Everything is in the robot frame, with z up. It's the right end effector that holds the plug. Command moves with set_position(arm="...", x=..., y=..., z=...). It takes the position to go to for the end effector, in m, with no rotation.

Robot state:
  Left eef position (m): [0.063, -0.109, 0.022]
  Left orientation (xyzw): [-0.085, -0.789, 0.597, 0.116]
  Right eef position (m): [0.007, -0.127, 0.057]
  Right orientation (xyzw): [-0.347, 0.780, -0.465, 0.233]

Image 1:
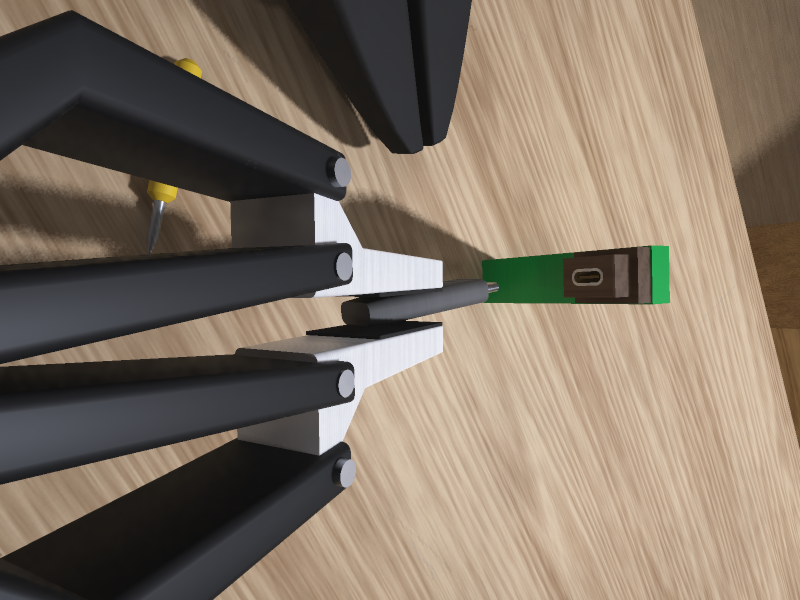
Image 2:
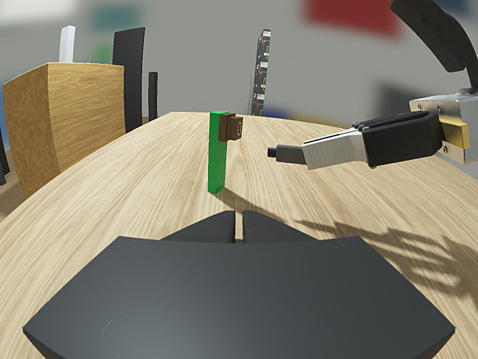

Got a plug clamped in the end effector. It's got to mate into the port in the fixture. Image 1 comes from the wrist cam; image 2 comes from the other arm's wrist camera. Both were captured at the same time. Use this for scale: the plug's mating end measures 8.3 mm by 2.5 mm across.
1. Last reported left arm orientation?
[-0.085, -0.789, 0.597, 0.116]
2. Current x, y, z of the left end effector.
[0.063, -0.109, 0.022]
